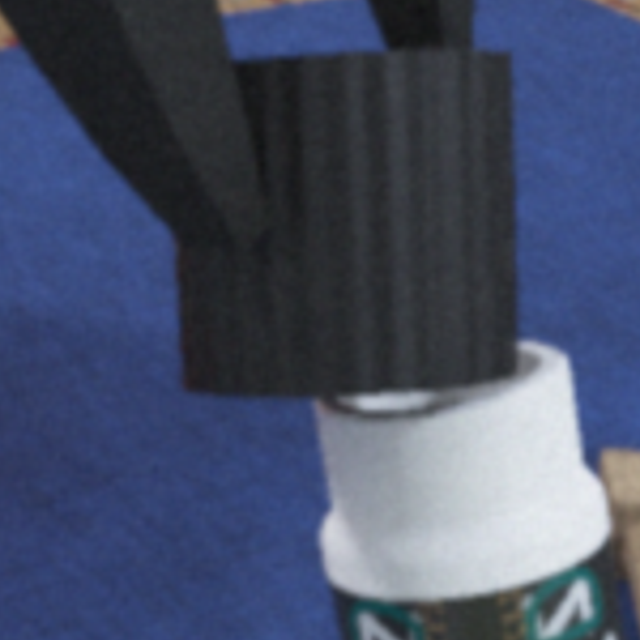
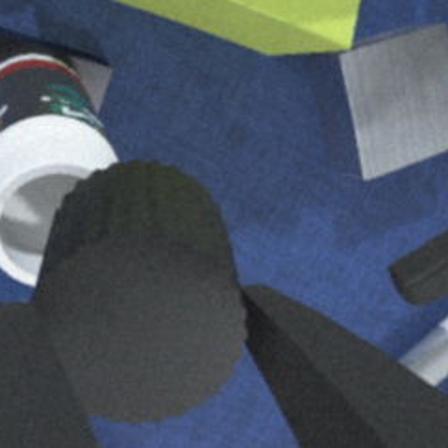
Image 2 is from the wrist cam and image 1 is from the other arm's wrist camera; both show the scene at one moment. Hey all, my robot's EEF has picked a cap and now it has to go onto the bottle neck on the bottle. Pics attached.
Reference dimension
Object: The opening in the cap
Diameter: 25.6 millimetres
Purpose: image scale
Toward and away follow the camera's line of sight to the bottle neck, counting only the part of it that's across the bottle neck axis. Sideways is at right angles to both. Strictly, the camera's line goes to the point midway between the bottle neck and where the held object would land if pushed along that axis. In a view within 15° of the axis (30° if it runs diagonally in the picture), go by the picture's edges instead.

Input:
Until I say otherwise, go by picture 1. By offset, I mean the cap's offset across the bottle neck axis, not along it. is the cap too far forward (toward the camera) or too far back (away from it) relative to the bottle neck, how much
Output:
too far forward, 11.1 mm
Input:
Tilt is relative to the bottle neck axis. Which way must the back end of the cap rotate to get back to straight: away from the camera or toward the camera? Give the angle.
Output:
Toward the camera, 8°
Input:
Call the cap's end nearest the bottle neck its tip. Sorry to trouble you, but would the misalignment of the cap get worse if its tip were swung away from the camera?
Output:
No
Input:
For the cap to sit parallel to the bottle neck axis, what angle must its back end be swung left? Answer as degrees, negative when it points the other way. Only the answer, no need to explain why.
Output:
8
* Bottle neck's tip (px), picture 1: (439, 377)
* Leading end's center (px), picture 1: (350, 379)
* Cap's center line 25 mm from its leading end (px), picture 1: (339, 98)
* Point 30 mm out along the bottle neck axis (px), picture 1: (388, 64)
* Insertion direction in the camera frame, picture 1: [0.18, 0.92, 0.36]
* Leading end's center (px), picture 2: (138, 246)
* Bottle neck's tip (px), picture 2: (56, 228)
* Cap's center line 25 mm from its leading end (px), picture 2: (136, 324)
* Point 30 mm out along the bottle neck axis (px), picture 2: (74, 329)
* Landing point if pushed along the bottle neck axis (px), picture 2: (134, 234)
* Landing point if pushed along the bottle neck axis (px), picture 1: (358, 421)
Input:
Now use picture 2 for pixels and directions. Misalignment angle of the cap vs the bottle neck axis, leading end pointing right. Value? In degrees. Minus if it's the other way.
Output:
10
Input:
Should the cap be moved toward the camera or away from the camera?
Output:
toward the camera
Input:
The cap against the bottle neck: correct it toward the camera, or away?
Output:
toward the camera
